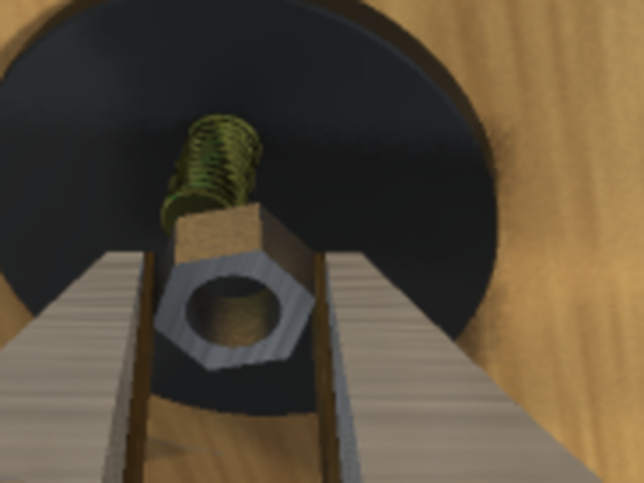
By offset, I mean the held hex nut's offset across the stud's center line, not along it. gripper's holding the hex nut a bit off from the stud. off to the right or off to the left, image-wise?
to the right

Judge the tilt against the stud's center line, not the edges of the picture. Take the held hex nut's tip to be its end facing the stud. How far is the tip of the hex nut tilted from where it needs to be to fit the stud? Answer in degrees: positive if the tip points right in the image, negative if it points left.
-9°

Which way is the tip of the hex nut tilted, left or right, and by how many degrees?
Left, 9 degrees
